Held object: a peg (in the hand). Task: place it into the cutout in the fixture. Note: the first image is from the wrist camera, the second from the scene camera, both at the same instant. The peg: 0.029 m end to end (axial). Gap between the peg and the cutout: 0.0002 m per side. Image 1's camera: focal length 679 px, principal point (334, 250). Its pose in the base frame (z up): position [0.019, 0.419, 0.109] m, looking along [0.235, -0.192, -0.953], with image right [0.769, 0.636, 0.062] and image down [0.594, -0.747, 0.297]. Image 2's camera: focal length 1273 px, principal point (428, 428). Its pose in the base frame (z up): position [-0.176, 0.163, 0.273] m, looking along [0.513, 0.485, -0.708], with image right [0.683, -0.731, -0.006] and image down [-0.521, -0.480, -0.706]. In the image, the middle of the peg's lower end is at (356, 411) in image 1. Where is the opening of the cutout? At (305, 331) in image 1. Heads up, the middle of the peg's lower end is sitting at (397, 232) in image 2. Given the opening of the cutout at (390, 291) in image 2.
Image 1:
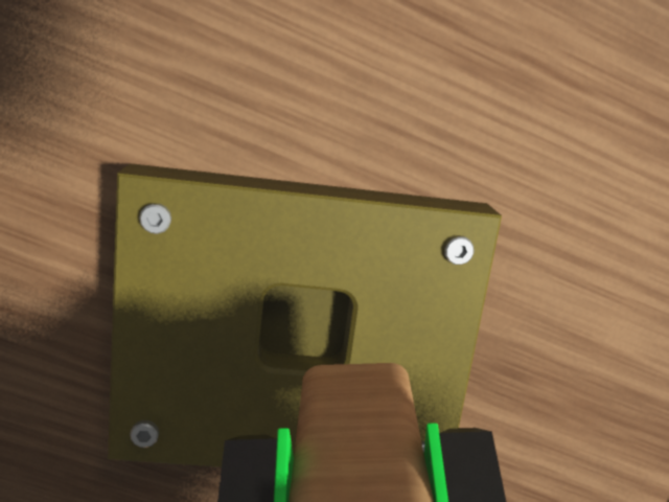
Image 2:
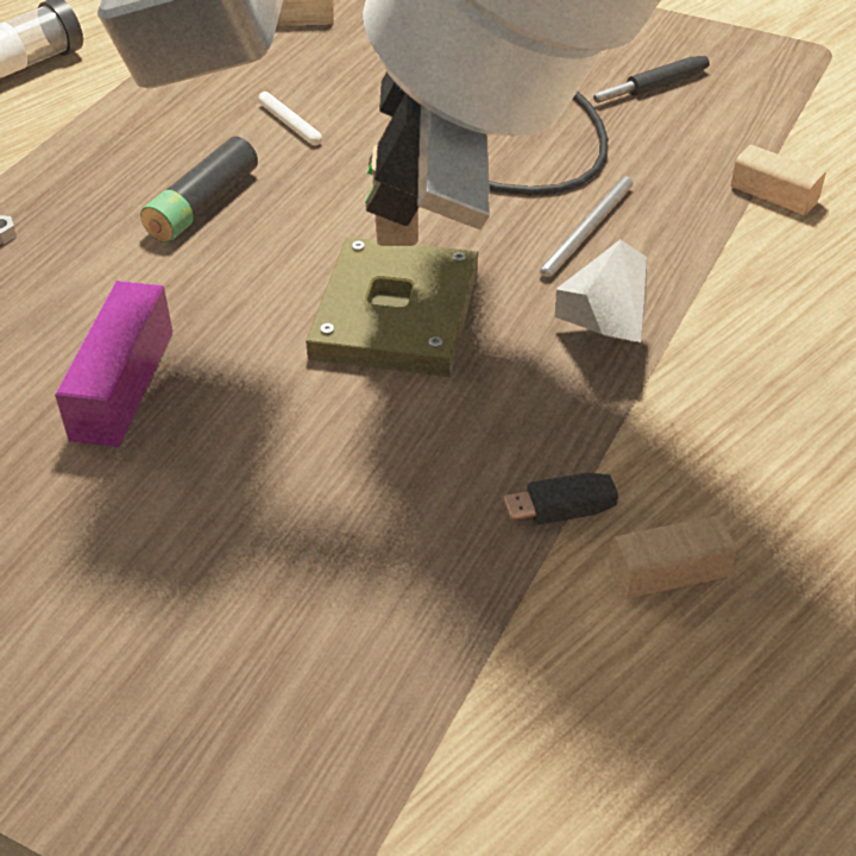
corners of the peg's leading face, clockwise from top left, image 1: (301, 365), (408, 361), (410, 455), (307, 458)
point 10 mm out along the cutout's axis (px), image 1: (307, 362)
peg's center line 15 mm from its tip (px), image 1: (360, 488)
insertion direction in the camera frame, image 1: [-0.06, -0.30, 0.95]
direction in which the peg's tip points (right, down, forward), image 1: [0.01, -0.29, 0.96]
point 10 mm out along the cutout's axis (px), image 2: (389, 266)
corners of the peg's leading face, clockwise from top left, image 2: (377, 219), (418, 218), (418, 246), (376, 246)
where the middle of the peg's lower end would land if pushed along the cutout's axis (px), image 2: (399, 279)
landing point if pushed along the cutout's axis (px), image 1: (345, 345)
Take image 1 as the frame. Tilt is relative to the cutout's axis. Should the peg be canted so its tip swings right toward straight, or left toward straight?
Left
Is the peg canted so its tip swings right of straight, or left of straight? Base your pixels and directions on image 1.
Right
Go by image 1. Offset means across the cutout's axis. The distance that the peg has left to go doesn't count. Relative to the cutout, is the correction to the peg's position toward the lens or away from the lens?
Toward the lens
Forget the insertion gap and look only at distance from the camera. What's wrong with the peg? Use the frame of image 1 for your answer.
Too far from the camera.
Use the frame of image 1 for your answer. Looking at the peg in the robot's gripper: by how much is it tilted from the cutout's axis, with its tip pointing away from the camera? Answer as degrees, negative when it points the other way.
1
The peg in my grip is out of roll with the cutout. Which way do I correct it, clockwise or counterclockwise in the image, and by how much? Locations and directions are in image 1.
Clockwise, by 10°.
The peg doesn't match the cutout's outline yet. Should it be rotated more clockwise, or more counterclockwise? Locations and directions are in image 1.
It should be rotated more clockwise.
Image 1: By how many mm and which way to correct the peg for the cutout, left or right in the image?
6 mm left
